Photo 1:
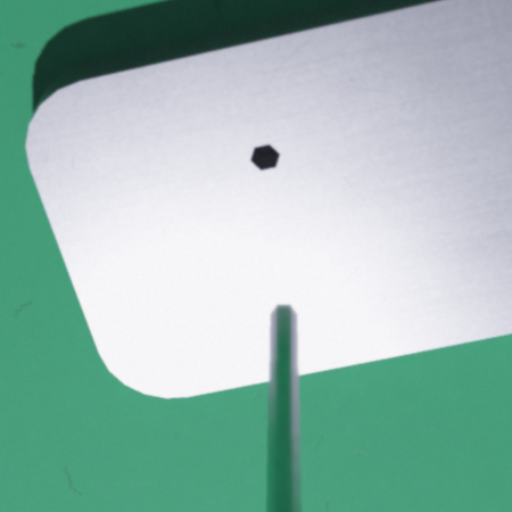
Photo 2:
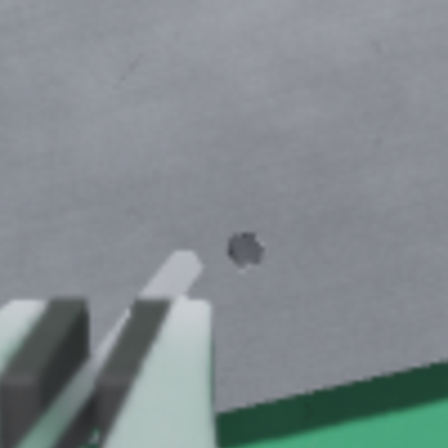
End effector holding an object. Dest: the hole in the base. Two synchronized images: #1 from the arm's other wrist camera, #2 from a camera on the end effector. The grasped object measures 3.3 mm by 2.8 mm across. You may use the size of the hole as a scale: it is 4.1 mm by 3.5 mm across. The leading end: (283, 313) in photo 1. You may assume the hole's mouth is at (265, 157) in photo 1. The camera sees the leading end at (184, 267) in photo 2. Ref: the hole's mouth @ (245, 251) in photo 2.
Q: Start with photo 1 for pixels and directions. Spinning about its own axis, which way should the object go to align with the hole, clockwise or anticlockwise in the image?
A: It should go anticlockwise.
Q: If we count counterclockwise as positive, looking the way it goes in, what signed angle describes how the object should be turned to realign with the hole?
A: 13°
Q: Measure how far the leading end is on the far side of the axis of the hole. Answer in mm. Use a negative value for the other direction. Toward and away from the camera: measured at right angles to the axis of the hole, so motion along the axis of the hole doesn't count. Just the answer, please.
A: 3.9
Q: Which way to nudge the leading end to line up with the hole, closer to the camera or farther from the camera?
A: closer
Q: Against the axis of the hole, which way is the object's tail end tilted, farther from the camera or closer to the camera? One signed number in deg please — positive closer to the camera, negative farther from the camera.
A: 0
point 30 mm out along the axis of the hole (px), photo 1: (262, 276)
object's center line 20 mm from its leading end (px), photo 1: (283, 423)
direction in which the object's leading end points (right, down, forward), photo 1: [0.00, -0.50, 0.87]
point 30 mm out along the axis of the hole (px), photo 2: (214, 307)
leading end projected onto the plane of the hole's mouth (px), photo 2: (221, 214)
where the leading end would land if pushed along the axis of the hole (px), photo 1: (283, 183)
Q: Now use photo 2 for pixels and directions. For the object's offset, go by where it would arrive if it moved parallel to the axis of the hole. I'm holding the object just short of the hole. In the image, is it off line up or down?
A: up
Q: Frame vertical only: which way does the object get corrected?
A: Toward the bottom
